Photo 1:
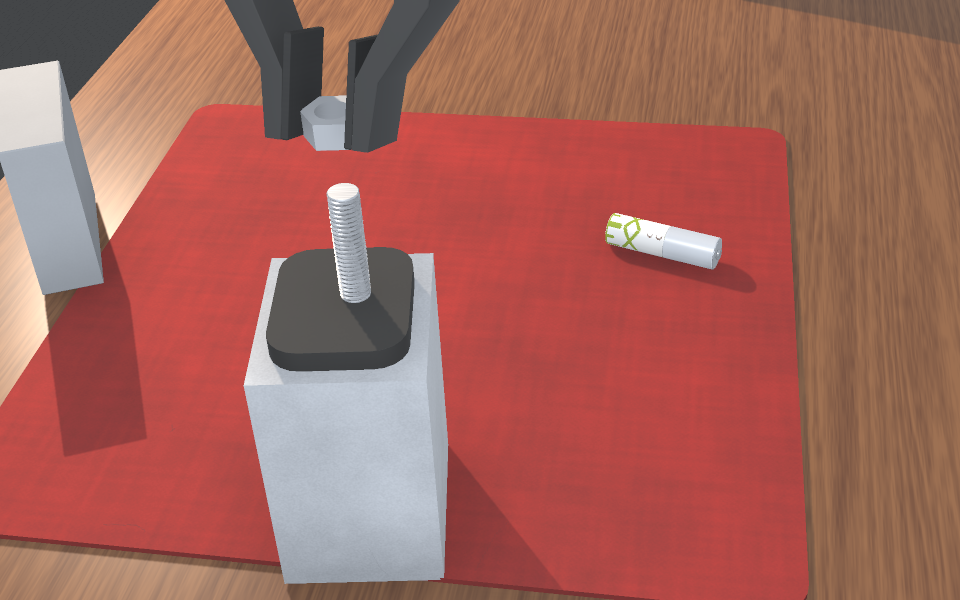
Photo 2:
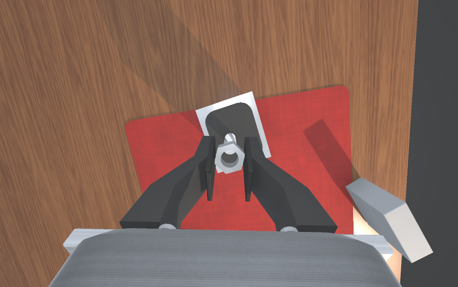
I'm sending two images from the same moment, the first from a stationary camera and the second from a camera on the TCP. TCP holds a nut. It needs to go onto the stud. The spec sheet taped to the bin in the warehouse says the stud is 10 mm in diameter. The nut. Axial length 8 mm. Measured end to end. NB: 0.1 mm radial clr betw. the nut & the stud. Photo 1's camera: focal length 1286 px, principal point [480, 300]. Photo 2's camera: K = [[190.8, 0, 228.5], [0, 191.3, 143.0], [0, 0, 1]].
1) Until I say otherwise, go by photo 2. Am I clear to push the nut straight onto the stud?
Yes. It's lined up and straight, so guide it straight on.
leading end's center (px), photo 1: [335, 136]
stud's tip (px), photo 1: [342, 191]
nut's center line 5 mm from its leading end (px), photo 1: [333, 120]
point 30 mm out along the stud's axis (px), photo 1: [331, 101]
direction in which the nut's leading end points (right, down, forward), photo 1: [0.05, 0.78, 0.62]
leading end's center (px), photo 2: [229, 155]
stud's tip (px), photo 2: [229, 148]
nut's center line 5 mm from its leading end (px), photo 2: [229, 157]
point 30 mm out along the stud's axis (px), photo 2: [229, 160]
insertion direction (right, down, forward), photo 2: [0.01, -0.21, 0.98]
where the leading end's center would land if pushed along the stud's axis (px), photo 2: [229, 148]
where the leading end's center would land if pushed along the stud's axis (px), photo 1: [342, 191]
